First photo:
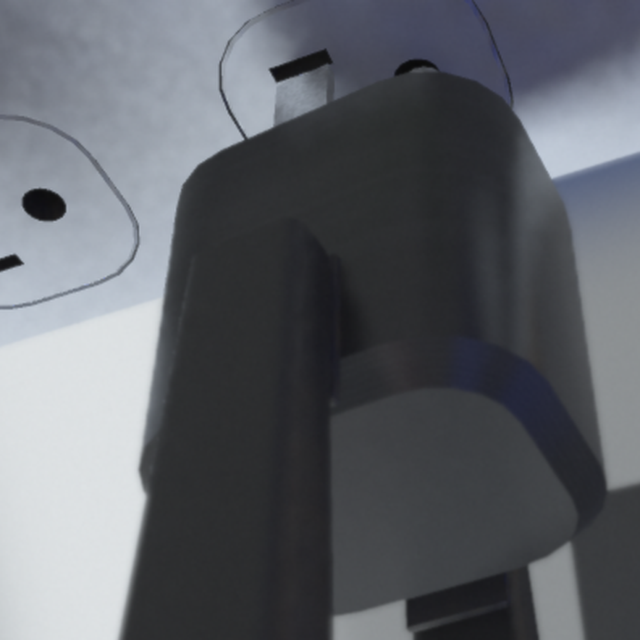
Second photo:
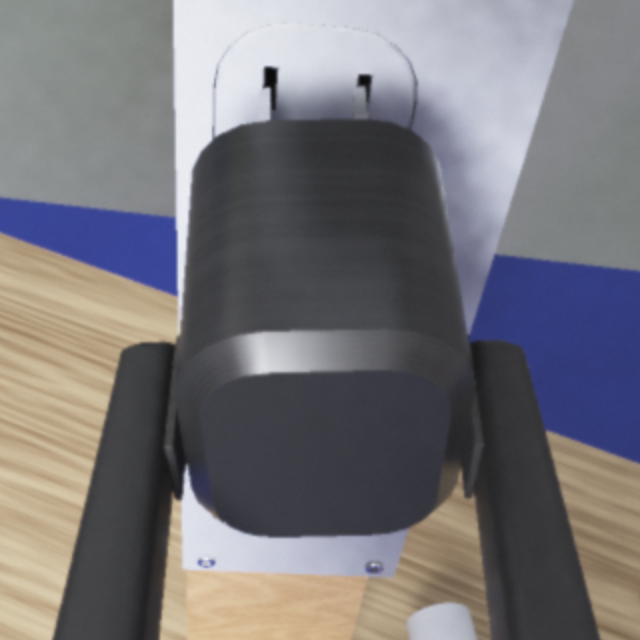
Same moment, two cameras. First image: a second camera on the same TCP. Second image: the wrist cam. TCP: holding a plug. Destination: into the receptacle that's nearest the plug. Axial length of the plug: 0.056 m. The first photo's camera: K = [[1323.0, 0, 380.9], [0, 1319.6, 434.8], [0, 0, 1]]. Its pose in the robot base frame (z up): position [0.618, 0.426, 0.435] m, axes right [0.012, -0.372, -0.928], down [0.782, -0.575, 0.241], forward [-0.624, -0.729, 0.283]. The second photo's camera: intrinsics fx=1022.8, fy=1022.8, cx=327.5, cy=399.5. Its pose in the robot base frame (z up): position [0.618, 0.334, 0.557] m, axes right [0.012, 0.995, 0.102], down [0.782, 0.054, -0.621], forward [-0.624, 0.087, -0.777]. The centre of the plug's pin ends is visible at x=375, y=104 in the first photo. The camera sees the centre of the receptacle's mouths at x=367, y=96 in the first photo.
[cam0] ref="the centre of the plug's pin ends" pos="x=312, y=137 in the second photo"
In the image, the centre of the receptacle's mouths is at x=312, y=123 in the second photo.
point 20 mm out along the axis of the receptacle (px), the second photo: x=313, y=218
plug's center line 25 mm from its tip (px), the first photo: x=375, y=260

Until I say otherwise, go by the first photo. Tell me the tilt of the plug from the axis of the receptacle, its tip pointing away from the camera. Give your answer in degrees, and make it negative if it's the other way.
+1.2
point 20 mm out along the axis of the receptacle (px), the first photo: x=368, y=219

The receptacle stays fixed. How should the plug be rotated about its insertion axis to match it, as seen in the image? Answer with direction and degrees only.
clockwise 5.5 degrees
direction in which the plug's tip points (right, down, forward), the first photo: [0.00, -0.77, 0.64]
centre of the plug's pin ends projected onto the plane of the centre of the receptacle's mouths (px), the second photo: x=312, y=128

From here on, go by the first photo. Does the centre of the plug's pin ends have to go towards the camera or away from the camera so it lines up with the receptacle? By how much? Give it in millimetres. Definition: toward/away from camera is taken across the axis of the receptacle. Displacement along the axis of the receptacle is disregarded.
0.3 mm away
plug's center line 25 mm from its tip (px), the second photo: x=317, y=261
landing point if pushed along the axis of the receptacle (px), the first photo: x=375, y=93

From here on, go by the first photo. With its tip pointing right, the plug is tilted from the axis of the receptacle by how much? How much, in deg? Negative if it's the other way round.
+0.6

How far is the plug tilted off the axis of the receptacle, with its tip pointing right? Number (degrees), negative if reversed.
+0.6
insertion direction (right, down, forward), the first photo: [-0.01, -0.78, 0.62]
